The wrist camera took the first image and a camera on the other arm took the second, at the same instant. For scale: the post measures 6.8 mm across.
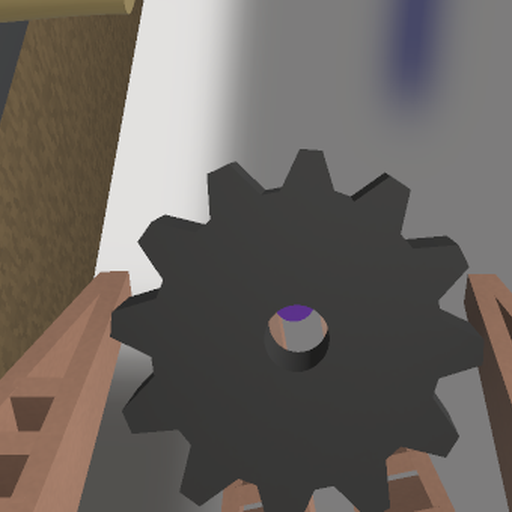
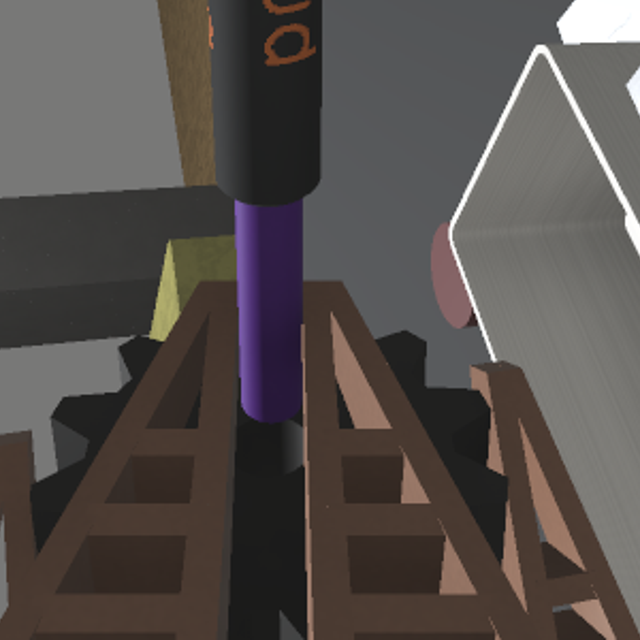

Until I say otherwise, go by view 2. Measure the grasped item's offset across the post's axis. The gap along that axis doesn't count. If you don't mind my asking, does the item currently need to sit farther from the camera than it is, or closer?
farther
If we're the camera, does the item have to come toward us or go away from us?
away from us
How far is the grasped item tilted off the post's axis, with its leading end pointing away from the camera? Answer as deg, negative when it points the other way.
3
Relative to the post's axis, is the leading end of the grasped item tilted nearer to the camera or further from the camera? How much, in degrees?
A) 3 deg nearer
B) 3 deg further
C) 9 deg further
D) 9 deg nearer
B
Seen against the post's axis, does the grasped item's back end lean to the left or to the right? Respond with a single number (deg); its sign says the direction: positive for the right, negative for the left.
1
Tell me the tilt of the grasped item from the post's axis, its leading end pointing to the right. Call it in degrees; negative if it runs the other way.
-1
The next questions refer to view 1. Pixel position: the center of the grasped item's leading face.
[298, 321]
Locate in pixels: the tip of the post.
[294, 299]
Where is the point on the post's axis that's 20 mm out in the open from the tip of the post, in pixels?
[290, 324]
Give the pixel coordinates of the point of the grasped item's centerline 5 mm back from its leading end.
[297, 330]
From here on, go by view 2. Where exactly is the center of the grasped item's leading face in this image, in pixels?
[269, 445]
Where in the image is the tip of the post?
[271, 399]
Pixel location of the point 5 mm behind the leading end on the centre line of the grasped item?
[270, 480]
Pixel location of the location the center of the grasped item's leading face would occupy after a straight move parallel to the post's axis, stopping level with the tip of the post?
[268, 417]
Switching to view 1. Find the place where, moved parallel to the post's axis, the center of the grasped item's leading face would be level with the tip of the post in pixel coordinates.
[299, 316]
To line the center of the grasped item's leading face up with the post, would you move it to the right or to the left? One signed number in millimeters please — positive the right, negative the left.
-1
